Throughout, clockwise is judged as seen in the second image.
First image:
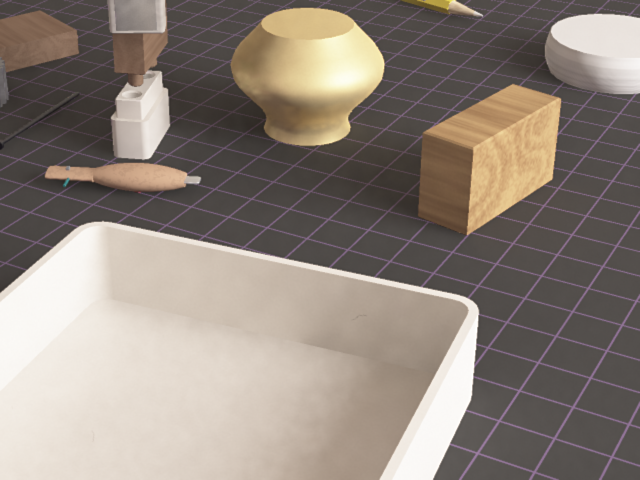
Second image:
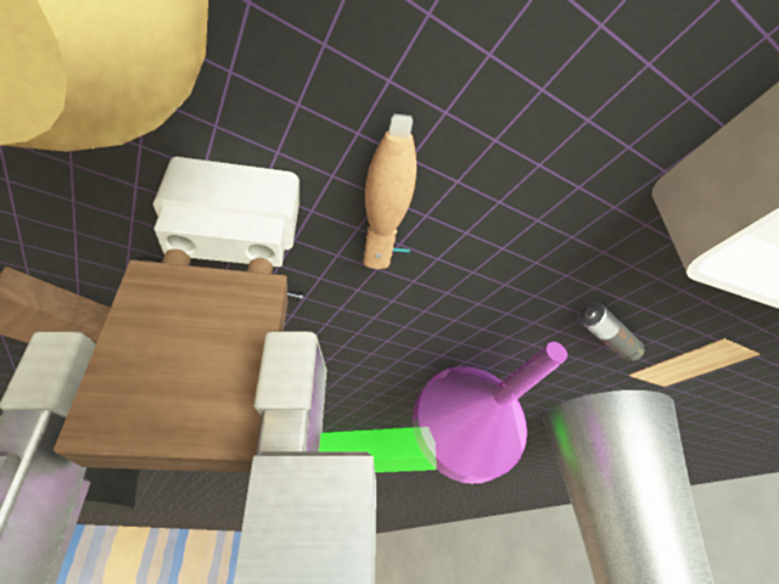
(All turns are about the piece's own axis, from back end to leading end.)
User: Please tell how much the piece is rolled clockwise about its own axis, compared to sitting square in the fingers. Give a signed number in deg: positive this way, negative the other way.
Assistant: 10
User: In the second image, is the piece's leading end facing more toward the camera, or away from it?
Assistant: away
